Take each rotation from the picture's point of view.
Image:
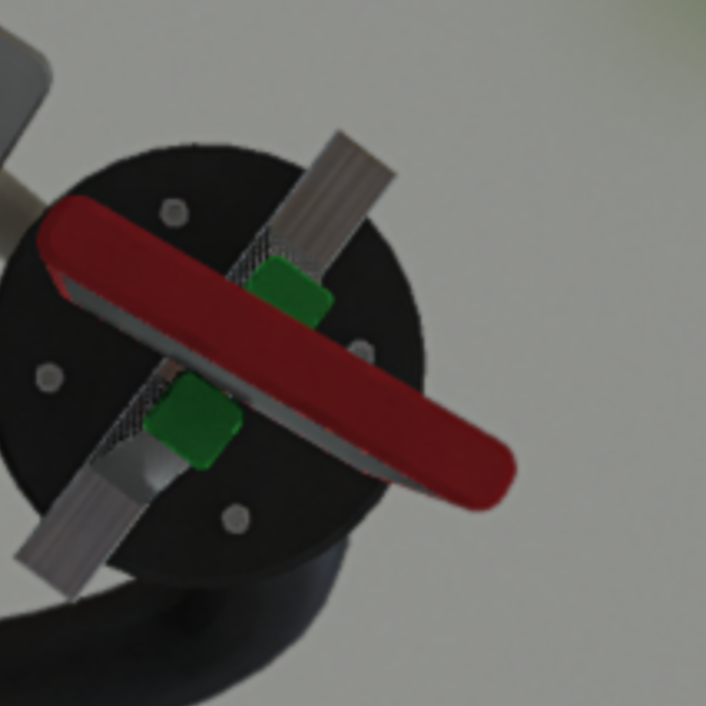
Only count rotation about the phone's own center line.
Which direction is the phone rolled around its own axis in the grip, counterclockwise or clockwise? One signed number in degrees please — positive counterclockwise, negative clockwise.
7
